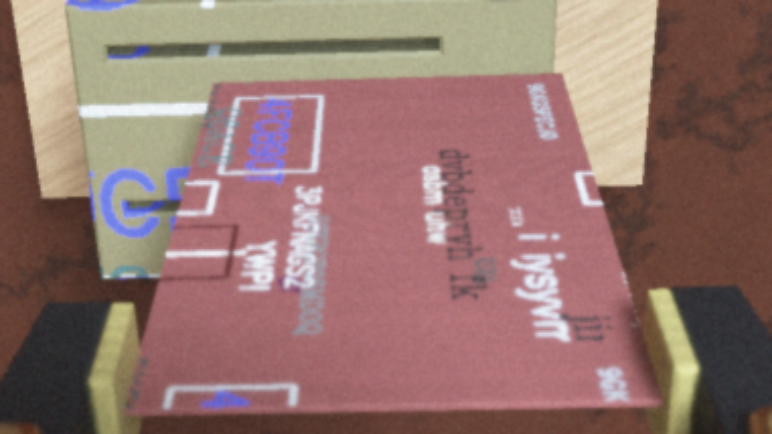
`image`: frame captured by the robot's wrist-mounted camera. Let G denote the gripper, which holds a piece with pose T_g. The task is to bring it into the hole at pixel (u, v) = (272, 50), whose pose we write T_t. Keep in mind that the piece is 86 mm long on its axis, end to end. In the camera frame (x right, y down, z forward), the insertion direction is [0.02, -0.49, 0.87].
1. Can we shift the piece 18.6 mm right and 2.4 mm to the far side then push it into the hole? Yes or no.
No. That move goes the wrong way. Move the piece 18.6 mm left and 2.4 mm to the far side. Then push it straight in.
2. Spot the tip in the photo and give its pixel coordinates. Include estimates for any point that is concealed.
[386, 80]
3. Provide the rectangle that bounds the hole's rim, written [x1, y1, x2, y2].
[107, 40, 437, 60]
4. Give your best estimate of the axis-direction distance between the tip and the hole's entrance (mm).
15.3 mm
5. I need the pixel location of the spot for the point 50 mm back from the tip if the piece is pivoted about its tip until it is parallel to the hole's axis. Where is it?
[392, 235]
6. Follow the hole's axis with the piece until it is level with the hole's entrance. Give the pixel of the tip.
[385, 44]
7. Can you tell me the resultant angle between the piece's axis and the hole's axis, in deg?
0°
